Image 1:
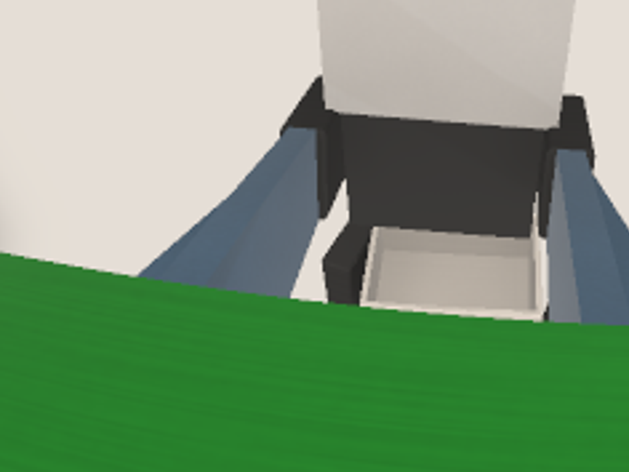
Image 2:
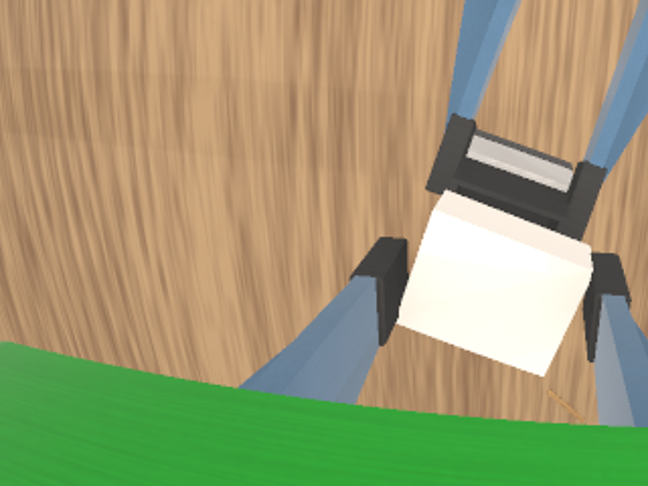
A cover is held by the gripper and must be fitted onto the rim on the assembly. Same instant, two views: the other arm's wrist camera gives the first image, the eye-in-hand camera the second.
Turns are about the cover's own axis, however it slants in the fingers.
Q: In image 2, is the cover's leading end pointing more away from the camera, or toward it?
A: away
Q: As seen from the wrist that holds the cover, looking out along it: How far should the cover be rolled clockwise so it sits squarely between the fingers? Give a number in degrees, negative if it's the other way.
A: -18.0
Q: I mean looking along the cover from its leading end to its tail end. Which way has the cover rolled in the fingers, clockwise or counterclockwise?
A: counterclockwise
